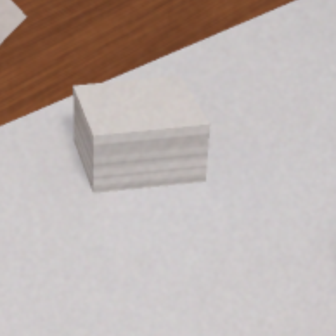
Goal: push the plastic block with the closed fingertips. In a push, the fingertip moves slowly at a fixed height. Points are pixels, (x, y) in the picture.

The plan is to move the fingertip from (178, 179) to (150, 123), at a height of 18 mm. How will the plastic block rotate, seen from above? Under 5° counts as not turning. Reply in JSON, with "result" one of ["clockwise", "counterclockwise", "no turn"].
{"result": "counterclockwise"}
